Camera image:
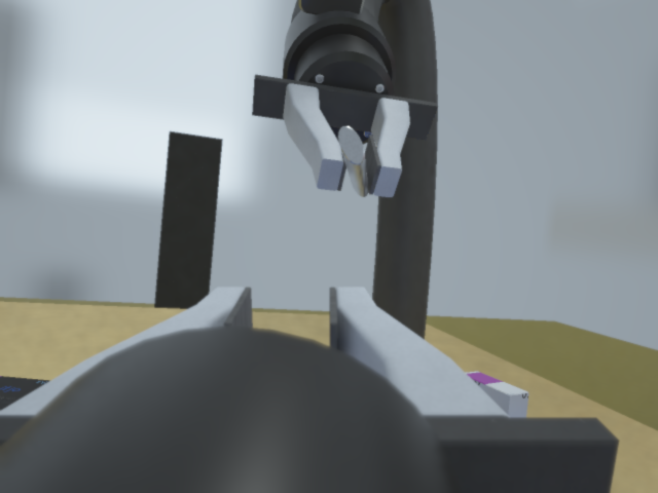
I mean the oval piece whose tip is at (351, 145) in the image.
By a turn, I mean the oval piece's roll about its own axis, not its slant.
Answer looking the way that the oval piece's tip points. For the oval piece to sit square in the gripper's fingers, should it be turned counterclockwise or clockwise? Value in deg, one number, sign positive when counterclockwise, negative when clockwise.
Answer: 29
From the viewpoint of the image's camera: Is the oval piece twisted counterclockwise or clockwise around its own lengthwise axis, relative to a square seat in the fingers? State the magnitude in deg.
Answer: 29° counterclockwise
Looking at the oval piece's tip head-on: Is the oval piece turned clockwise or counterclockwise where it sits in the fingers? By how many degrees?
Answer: 29° counterclockwise
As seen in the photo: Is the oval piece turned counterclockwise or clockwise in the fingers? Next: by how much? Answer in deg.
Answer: 29° counterclockwise
